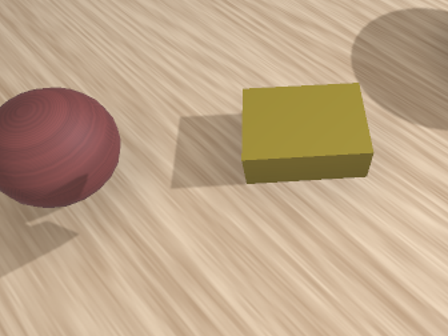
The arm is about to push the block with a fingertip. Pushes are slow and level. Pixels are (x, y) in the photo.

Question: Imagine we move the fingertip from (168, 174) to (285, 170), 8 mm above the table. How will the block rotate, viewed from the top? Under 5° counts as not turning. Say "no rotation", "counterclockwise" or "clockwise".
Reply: counterclockwise
